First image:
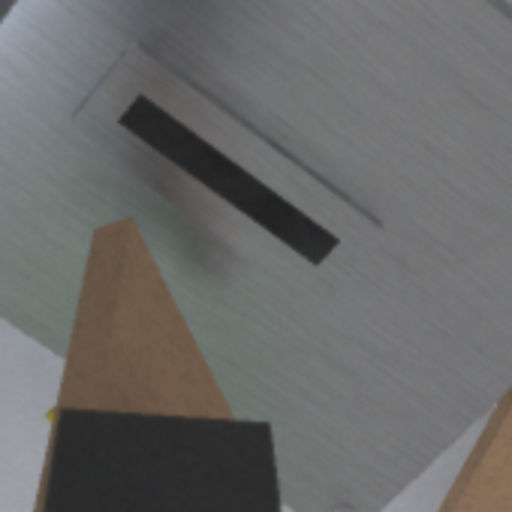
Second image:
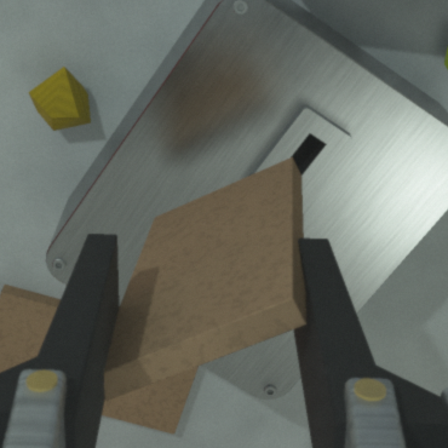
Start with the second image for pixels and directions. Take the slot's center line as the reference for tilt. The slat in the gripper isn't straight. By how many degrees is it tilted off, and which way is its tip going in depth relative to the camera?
3°, tip away from the camera
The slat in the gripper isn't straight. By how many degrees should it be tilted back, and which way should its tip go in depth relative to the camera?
3°, tip toward the camera
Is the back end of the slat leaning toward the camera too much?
Yes
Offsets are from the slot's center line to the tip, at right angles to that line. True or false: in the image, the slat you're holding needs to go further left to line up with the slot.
False
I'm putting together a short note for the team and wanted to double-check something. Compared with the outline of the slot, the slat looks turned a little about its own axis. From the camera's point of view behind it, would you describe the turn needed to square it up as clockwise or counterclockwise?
Counterclockwise
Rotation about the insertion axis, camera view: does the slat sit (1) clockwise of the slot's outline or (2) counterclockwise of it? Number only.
1
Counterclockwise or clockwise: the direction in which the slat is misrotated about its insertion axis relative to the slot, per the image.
clockwise
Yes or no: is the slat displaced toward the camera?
Yes
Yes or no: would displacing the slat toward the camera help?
No
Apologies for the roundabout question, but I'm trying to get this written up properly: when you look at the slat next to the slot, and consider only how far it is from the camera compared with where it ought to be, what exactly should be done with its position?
Move it farther from the camera
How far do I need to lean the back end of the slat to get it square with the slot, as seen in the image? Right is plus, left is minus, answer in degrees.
5°
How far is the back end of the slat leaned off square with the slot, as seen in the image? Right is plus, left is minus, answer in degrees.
-5°
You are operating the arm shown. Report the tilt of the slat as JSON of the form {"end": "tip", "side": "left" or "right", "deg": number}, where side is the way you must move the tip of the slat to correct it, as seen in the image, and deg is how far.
{"end": "tip", "side": "left", "deg": 5}
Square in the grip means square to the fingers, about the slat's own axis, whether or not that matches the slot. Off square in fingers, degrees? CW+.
-28°
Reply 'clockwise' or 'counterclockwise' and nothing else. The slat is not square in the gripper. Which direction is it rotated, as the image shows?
counterclockwise
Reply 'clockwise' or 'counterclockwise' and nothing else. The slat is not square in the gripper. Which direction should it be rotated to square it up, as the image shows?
clockwise
